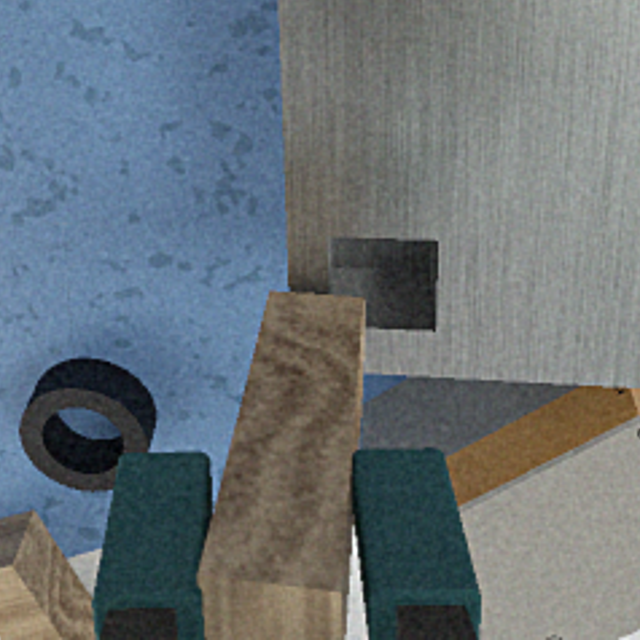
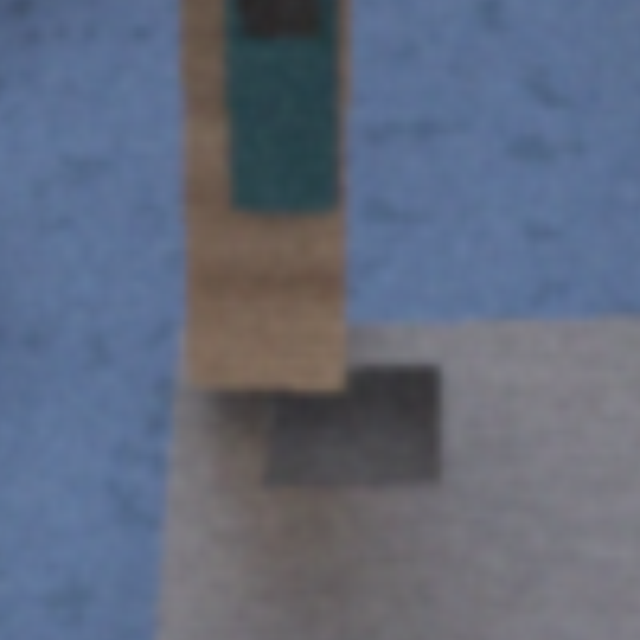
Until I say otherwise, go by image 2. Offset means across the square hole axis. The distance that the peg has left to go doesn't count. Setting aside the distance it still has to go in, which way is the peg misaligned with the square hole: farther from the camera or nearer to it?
Farther
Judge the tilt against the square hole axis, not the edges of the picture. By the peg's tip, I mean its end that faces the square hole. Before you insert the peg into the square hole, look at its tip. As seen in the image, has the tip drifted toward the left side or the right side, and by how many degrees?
The left side, 5 degrees
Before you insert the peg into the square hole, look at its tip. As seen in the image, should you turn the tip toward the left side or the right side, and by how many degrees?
The right side, 5 degrees
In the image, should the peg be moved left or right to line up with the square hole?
Right
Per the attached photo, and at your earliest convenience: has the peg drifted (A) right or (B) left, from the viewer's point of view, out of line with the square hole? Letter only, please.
B
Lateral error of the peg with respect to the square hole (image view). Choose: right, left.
Left
